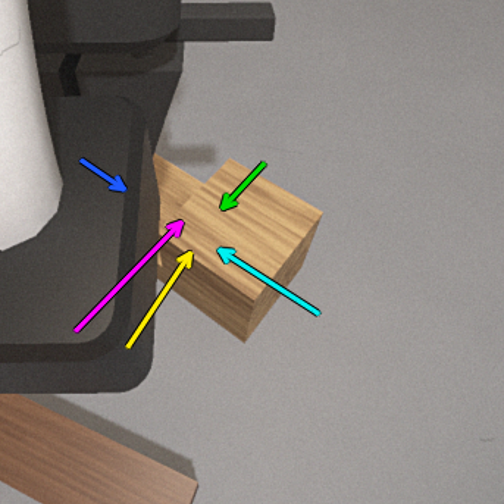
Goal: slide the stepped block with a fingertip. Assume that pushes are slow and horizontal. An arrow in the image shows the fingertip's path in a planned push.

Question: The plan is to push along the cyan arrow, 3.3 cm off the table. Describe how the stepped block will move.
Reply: It slides, and turns clockwise by about 10° (seen from above).

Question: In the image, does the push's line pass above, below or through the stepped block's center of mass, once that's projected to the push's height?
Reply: Below it

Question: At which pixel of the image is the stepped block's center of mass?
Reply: (206, 236)

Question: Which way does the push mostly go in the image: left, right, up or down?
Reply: left

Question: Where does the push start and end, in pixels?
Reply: From (317, 313) to (220, 250)
